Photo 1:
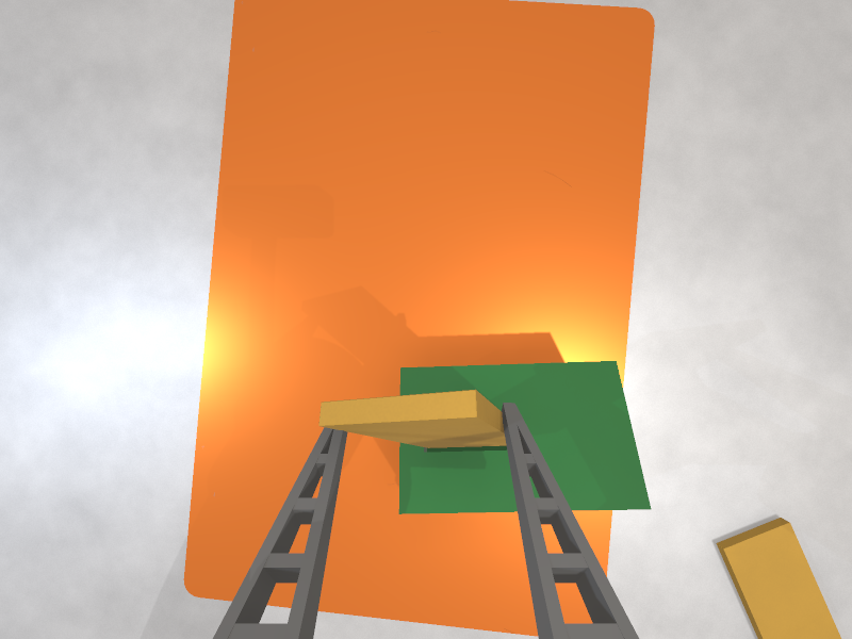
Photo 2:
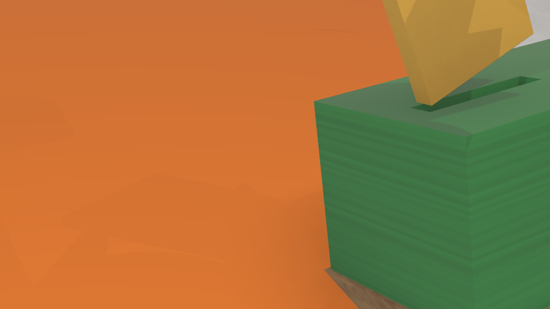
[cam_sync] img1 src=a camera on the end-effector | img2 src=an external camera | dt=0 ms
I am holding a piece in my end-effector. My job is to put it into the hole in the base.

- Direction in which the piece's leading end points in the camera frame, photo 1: [0.35, 0.37, 0.86]
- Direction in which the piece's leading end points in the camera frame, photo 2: [0.36, 0.83, 0.43]
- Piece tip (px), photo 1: (473, 439)
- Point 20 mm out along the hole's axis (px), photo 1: (475, 436)
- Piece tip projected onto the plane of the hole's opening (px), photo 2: (477, 92)

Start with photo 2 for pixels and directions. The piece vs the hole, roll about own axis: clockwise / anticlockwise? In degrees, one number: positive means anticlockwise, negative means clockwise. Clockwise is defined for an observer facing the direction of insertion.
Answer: -1

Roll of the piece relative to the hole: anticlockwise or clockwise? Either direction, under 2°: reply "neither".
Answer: neither
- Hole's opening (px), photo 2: (477, 93)
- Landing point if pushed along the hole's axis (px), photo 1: (472, 441)
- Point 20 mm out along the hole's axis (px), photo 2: (474, 29)
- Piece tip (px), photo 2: (476, 67)

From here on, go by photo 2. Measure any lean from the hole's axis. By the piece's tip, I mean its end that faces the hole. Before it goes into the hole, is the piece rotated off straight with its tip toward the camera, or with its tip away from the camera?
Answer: It's rotated with its tip away from the camera.

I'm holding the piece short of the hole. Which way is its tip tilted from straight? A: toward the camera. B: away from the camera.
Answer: B
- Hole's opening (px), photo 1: (472, 441)
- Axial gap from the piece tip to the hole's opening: 8.1 mm

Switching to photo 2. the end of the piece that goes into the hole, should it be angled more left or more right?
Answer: left
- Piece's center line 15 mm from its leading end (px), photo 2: (463, 24)

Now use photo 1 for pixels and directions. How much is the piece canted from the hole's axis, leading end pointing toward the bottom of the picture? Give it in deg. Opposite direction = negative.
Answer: -1
